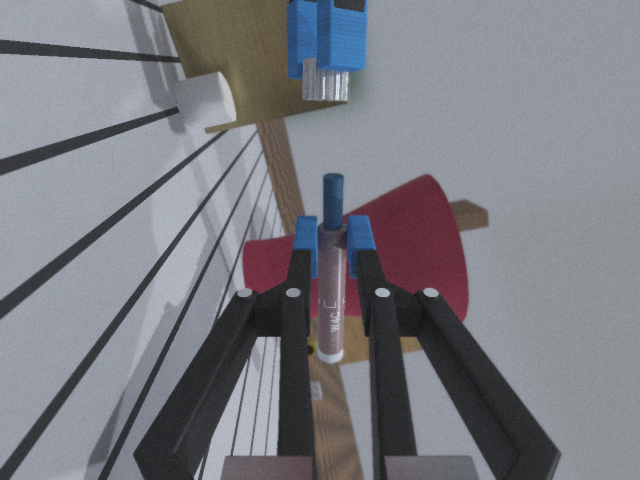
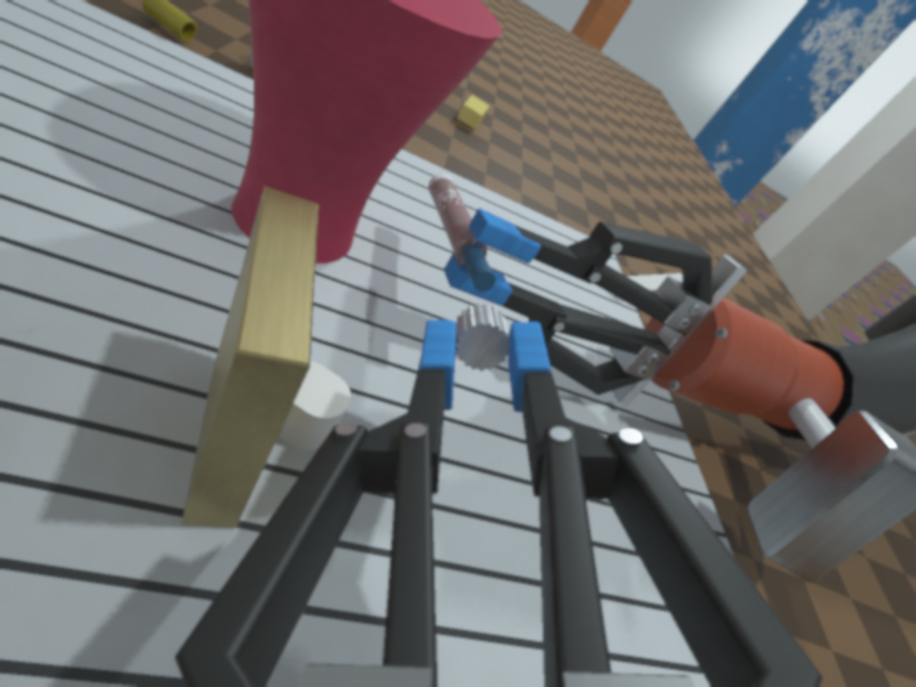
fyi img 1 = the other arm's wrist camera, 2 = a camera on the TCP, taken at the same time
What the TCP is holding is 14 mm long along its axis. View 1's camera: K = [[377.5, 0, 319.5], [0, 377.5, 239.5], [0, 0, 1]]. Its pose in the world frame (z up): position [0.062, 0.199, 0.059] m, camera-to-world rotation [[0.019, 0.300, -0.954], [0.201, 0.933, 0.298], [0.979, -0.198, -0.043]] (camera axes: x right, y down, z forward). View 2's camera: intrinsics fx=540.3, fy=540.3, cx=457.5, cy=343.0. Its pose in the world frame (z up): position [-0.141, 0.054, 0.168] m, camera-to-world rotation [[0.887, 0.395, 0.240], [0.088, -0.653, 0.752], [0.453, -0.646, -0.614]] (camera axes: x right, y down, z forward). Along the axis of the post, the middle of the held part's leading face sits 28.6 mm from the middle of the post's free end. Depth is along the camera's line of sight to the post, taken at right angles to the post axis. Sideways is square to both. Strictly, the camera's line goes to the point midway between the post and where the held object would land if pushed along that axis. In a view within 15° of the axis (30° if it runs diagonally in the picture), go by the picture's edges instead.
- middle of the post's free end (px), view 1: (333, 176)
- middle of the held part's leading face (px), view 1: (324, 99)
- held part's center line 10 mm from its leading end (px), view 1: (325, 71)
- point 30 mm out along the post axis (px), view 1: (334, 99)
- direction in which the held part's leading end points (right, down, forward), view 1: [-0.03, 0.95, 0.31]
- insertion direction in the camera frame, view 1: [0.00, 0.87, 0.49]
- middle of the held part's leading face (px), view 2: (480, 326)
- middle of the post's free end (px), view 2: (484, 281)
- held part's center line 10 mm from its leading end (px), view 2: (482, 341)
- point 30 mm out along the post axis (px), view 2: (505, 326)
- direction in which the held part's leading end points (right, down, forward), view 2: [-0.03, -0.49, 0.87]
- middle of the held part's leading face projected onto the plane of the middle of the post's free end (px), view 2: (463, 283)
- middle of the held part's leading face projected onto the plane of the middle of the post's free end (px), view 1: (323, 170)
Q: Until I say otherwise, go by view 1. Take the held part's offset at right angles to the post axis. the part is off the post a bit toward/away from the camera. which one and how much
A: away, 7 mm
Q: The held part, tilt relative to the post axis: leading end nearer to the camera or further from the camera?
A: nearer
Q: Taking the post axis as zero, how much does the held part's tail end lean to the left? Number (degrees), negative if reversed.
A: -2
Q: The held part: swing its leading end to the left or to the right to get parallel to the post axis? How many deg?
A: 2° right
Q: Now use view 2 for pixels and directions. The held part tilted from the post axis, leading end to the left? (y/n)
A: no
